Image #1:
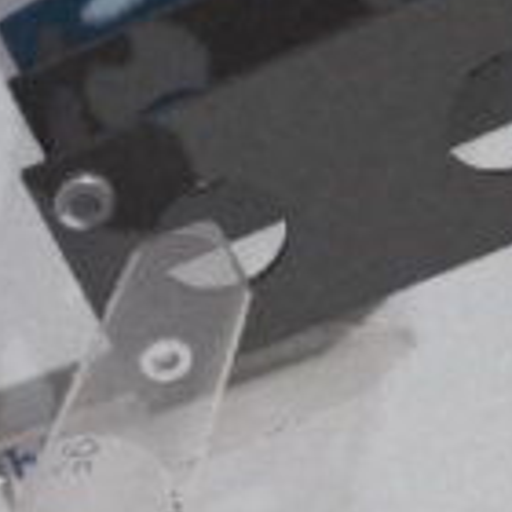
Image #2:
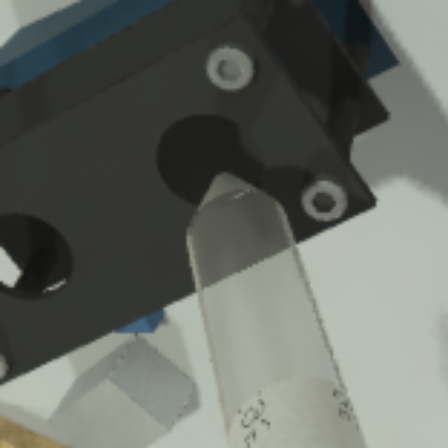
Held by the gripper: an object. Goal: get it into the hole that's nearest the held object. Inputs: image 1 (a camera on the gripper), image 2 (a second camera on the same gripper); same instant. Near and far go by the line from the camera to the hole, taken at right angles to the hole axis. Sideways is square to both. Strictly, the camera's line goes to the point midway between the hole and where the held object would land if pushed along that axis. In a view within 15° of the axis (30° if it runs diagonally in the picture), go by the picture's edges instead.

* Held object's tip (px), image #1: (206, 234)
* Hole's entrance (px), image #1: (221, 239)
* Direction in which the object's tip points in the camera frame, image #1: [0.29, -0.51, 0.81]
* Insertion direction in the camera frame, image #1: [-0.07, -0.55, 0.83]
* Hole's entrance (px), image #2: (209, 162)
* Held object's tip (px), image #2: (224, 183)
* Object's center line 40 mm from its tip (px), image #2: (276, 375)
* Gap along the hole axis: 2.3 mm
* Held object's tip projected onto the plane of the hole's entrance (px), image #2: (227, 174)
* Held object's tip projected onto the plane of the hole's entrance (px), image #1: (203, 223)
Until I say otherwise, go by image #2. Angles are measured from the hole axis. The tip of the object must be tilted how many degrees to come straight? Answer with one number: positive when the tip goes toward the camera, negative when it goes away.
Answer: +9°
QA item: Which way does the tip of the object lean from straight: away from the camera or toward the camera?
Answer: The tip leans 9° away from the camera.
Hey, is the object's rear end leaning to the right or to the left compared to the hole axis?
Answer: Right
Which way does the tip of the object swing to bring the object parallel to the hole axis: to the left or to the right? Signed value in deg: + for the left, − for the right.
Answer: -19
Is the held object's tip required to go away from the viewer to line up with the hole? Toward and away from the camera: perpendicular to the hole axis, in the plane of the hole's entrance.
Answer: No
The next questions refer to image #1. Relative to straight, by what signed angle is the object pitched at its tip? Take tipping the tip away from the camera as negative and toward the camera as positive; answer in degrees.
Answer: -9°
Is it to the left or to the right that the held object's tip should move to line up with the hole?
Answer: Right
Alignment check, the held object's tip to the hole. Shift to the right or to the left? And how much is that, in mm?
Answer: Right, 1.4 mm
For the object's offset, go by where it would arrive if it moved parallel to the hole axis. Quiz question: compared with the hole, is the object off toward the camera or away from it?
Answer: Toward it
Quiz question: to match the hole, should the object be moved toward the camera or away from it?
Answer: Away from it
